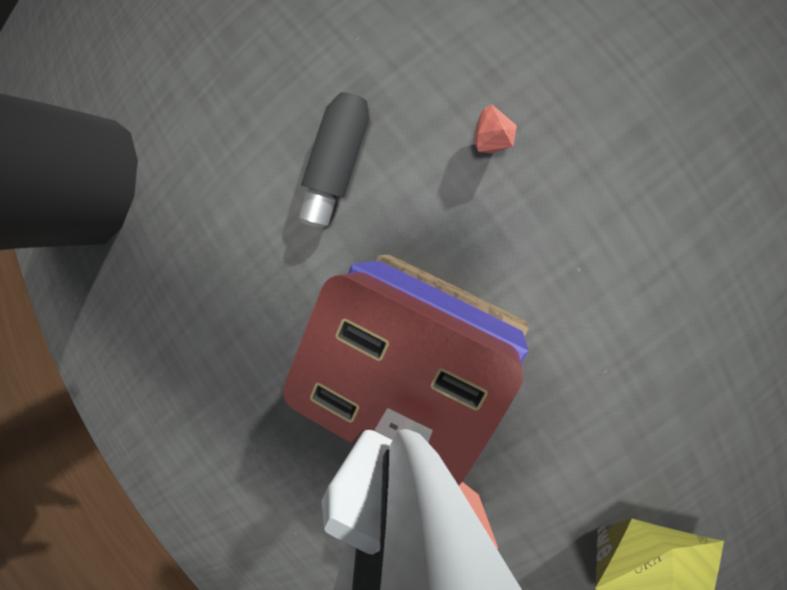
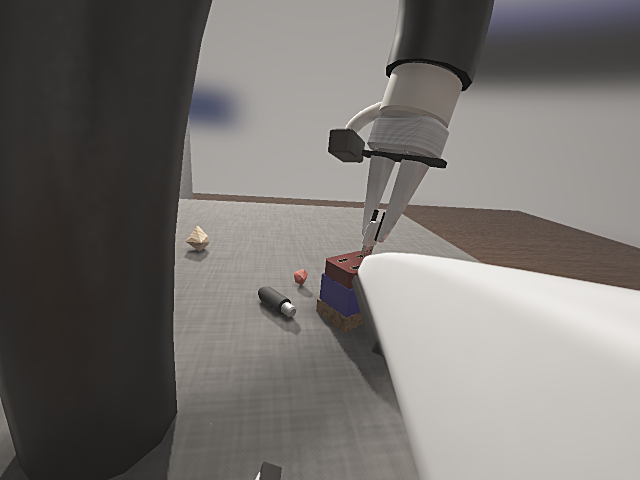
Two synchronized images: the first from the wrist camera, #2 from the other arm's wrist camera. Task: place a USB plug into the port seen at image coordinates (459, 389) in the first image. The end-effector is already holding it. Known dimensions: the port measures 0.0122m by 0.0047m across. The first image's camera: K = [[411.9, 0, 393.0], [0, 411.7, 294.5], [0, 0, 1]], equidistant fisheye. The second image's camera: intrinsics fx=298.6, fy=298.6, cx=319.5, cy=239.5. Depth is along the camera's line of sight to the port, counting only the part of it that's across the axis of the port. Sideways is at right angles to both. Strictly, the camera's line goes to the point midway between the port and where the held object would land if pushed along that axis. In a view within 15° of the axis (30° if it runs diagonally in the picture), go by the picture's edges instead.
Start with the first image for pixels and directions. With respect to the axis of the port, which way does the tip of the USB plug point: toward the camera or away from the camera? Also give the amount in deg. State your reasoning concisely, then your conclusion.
If it were straight, the USB plug would be seen about 27° from end-on
It's seen about 36° from end-on
Its back end leans 36 - 27 = 9° away from the camera, so its tip points toward the camera
So: toward, 9 degrees

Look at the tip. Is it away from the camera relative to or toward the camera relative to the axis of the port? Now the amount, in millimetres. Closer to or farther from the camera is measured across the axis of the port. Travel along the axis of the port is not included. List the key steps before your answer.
The first image: tip at [406, 425], port at [459, 389]
The second image: tip at [365, 254], port at [361, 255]
Let g be the gap along the axis, d the offset away from the first image's camera, and s the offset to the right in the first image
s ≈ -8.1 mm
In the first image it looks 11.8 mm out along the axis: 0.34 g + 0.93 d + 0.11 s = 11.8
In the second image it looks 1.9 mm out along the axis: 0.93 g - 0.21 d + 0.28 s = 1.9
Solving: g = 7.0 mm, d = 11.1 mm
So: away, 11.1 mm

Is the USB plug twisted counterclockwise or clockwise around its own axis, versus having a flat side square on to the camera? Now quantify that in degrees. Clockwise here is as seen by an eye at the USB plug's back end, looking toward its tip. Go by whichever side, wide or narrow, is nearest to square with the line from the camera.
clockwise, 3 degrees

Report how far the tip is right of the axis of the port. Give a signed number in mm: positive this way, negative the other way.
-8.1
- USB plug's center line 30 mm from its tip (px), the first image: [365, 511]
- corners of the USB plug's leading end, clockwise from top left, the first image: [387, 407], [433, 429], [425, 442], [380, 420]
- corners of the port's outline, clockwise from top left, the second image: [356, 256], [363, 254], [367, 255], [359, 257]
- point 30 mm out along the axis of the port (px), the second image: [365, 229]
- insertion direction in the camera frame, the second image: [-0.09, 0.94, 0.32]
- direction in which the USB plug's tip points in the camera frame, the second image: [-0.21, 0.89, 0.41]
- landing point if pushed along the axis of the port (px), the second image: [364, 260]
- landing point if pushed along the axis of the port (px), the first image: [412, 414]

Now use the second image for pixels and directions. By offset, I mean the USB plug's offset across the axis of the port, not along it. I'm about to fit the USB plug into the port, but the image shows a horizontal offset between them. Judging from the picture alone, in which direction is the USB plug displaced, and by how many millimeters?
Right, 4.0 mm.
